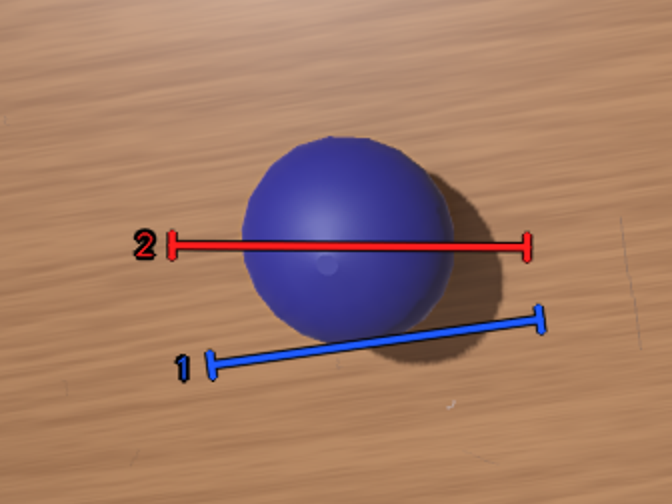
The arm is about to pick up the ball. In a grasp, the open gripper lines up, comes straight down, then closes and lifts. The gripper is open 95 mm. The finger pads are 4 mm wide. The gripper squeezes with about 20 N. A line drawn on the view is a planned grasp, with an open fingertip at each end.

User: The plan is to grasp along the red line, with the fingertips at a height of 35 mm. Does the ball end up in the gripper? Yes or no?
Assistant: Yes
